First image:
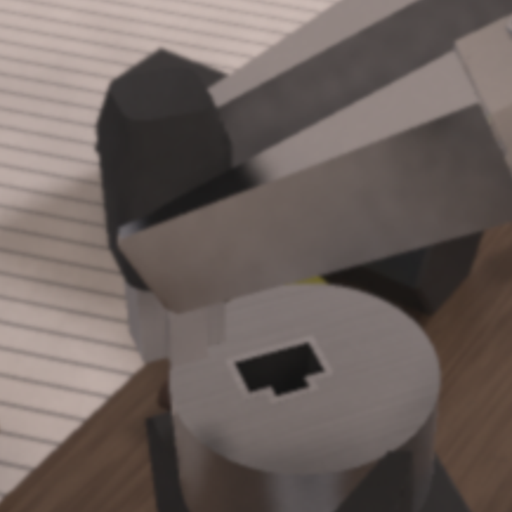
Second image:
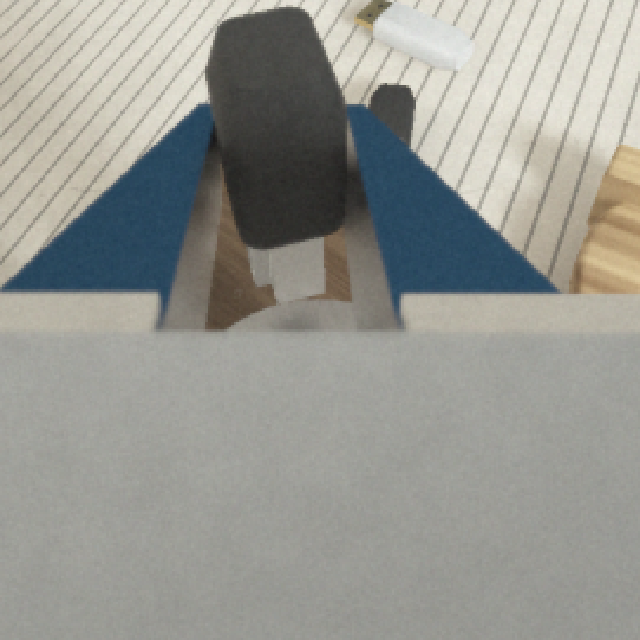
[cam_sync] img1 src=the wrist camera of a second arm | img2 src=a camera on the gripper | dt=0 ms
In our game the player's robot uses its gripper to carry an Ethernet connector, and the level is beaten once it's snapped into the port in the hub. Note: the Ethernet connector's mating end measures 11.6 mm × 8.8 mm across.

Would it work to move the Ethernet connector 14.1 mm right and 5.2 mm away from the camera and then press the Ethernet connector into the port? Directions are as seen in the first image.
Yes. It's already straight, so go ahead.
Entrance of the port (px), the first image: [279, 367]
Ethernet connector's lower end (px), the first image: [177, 338]
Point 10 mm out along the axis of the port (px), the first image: [278, 318]
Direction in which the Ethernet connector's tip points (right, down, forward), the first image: [-0.11, 0.74, 0.66]
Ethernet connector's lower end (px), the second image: [290, 264]
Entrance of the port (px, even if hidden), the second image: [327, 399]
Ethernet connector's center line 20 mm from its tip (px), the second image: [282, 172]
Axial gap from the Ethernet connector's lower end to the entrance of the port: 12.2 mm
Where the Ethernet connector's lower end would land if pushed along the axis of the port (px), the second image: [296, 310]
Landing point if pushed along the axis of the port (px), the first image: [183, 399]
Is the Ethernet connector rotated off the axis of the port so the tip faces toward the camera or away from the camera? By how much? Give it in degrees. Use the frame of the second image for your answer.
1 degree away
